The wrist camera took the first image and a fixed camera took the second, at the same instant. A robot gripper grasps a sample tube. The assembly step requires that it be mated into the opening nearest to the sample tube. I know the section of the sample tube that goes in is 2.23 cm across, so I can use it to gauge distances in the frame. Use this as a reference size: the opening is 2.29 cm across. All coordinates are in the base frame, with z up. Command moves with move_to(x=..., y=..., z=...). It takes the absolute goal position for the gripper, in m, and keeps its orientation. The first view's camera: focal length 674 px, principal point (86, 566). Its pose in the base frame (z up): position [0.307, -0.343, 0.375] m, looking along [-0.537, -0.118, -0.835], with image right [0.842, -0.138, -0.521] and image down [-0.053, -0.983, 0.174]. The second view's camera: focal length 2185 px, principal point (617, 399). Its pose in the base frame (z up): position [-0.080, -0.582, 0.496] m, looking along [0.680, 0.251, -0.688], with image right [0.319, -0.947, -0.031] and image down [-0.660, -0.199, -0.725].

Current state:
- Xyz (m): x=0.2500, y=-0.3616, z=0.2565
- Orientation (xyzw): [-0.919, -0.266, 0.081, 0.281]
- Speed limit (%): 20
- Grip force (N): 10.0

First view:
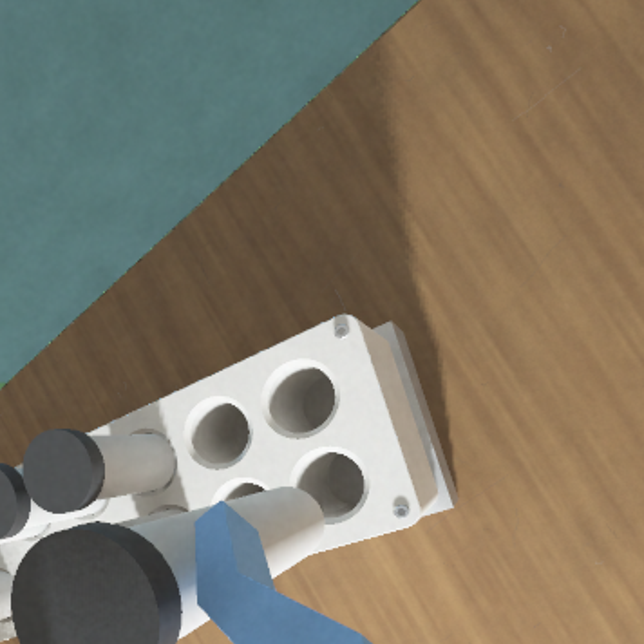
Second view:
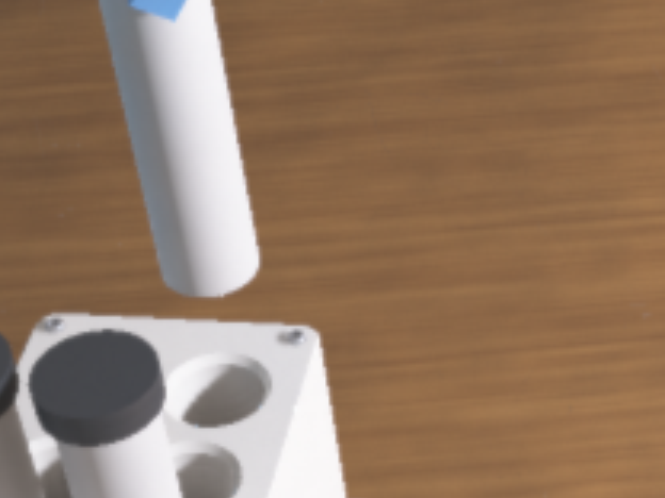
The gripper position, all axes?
x=0.2500, y=-0.3616, z=0.2565
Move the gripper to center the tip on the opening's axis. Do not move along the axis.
move_to(x=0.2533, y=-0.3539, z=0.2565)
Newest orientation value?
[-0.919, -0.266, 0.081, 0.281]
